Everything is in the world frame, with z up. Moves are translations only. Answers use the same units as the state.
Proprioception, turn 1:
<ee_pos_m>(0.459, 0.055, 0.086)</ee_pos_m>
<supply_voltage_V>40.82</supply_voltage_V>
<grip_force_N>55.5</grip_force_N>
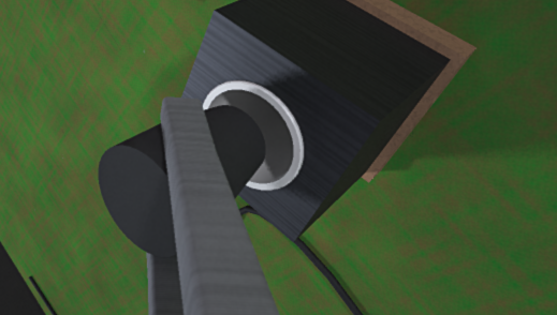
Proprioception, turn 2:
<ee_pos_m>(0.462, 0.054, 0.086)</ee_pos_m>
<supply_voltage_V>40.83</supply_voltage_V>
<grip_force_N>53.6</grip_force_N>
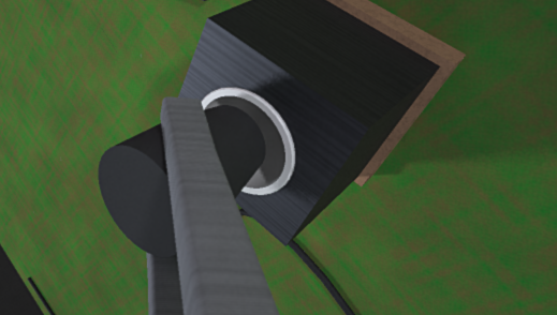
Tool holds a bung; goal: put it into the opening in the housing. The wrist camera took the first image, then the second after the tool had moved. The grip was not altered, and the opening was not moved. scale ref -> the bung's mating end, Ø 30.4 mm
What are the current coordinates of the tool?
(0.462, 0.054, 0.086)

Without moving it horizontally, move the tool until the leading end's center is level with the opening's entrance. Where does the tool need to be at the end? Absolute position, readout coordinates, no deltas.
(0.462, 0.054, 0.086)
